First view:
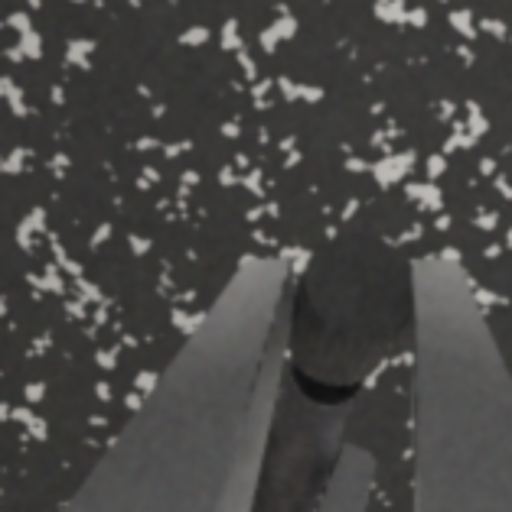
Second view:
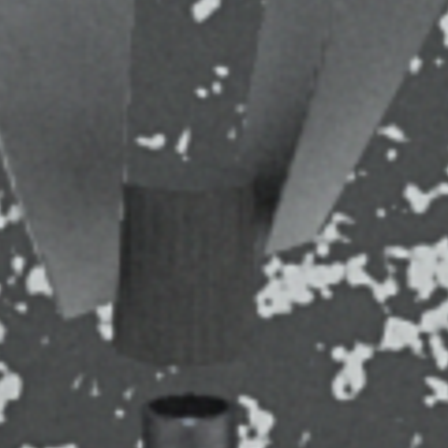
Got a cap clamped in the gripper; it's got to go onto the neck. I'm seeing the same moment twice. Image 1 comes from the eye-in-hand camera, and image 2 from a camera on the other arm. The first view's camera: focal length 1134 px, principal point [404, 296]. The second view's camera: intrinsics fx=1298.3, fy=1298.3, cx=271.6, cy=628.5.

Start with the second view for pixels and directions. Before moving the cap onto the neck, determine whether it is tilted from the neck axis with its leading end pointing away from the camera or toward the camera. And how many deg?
Away, 4°

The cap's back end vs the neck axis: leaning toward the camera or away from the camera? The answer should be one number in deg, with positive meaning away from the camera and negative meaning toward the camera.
-4

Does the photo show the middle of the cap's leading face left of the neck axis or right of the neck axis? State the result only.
Left

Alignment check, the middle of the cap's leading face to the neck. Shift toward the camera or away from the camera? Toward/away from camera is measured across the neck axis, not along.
Toward

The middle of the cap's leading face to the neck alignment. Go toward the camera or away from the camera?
Toward

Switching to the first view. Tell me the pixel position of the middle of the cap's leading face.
[336, 337]

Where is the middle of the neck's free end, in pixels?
[327, 373]

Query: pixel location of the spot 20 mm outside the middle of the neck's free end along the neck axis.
[355, 308]

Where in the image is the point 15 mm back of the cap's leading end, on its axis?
[357, 292]

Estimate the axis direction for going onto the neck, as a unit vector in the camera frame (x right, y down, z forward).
[-0.24, 0.48, 0.84]

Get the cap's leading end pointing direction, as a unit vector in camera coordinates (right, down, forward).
[-0.24, 0.42, 0.88]

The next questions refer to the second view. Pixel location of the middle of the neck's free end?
[189, 406]

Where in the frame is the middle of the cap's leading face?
[182, 344]

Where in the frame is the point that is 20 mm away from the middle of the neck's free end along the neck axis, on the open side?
[186, 215]

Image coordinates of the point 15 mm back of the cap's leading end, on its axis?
[182, 202]

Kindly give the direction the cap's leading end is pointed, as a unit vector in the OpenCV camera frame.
[-0.03, 0.86, 0.51]

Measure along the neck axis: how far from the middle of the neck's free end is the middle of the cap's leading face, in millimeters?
6 mm

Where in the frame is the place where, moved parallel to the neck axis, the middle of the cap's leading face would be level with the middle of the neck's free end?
[183, 398]

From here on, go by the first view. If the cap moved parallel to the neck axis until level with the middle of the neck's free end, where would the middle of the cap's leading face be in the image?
[328, 355]
